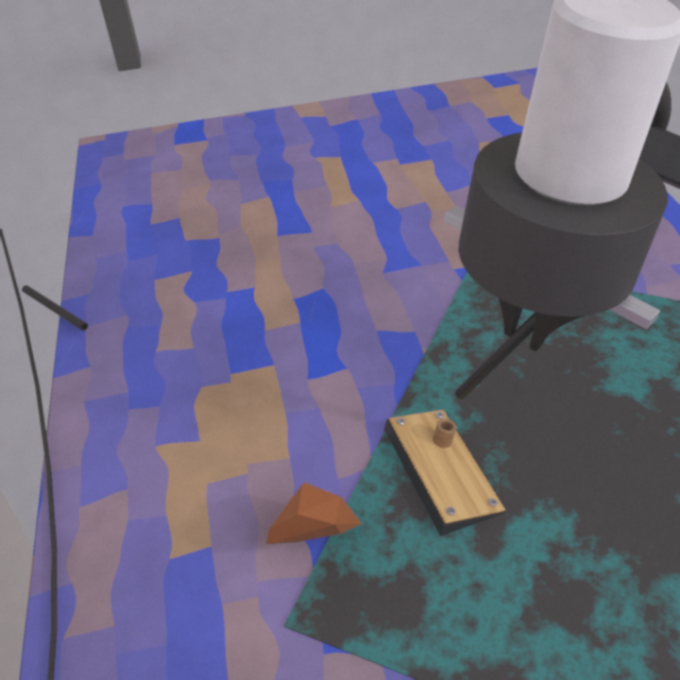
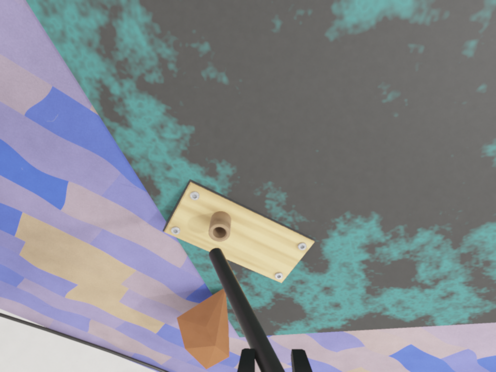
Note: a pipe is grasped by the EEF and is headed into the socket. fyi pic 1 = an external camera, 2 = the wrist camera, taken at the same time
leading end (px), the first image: (459,394)
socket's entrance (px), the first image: (446,425)
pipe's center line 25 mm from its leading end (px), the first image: (483,370)
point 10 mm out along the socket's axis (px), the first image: (450,413)
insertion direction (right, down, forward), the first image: [-0.13, 0.78, 0.62]
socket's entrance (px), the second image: (219,233)
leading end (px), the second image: (215,253)
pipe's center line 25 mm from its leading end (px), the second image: (232,288)
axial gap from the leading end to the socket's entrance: 22.4 mm
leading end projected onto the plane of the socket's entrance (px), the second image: (219,226)
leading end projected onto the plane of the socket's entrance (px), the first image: (451,422)
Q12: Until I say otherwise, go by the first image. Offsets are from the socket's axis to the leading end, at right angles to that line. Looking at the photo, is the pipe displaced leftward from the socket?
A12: No
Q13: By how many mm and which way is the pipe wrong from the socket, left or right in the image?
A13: 1.9 mm right
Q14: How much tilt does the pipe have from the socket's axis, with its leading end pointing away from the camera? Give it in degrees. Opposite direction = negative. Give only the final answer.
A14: +6
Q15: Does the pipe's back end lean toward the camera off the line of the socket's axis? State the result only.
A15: yes
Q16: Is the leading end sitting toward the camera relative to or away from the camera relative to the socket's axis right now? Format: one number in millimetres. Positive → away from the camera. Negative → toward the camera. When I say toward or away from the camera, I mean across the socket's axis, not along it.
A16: +3.9
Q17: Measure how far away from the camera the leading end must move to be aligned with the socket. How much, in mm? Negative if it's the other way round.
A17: -3.9
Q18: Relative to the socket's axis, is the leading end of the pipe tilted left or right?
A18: left
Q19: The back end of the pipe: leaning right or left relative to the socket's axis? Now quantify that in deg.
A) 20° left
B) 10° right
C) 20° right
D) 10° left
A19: C
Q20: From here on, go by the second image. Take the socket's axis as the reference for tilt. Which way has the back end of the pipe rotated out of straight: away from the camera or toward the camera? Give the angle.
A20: Toward the camera, 6°
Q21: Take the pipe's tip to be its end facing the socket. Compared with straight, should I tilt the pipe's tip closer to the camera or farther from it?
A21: Closer to the camera.
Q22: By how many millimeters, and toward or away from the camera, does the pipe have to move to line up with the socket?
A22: 4.3 mm away from the camera.
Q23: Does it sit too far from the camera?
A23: No.
